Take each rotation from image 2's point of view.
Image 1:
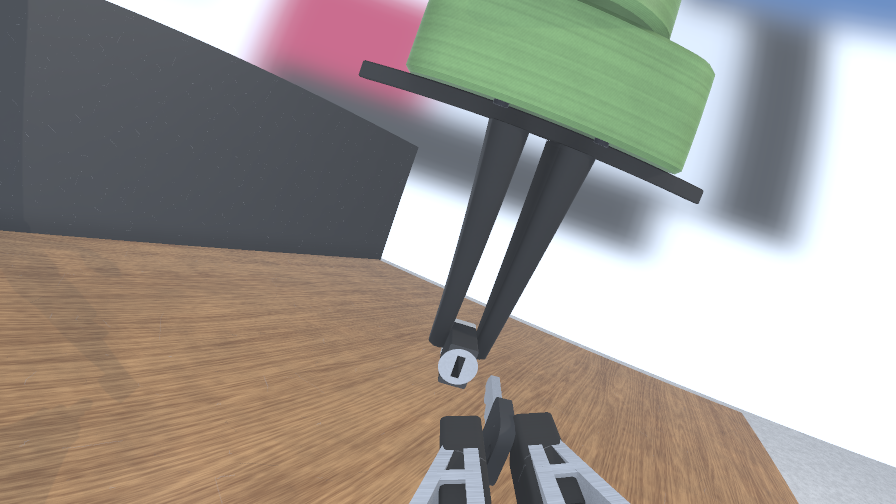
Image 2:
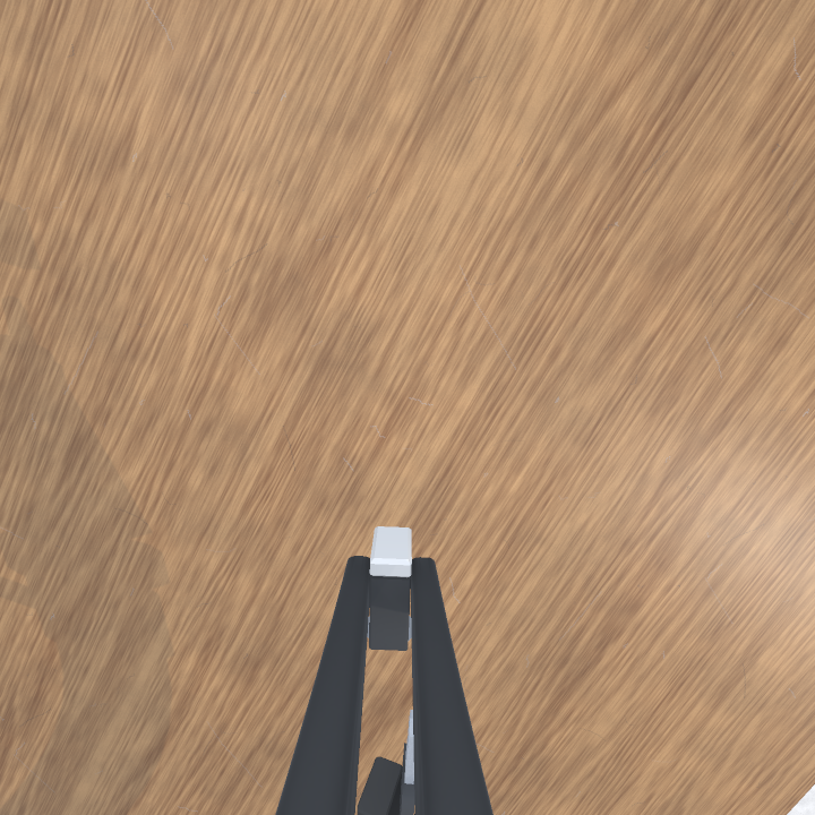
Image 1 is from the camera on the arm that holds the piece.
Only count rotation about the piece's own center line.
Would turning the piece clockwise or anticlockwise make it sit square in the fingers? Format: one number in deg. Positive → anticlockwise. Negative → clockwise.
-16.3
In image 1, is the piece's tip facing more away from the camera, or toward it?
away
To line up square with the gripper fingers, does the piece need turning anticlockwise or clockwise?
clockwise
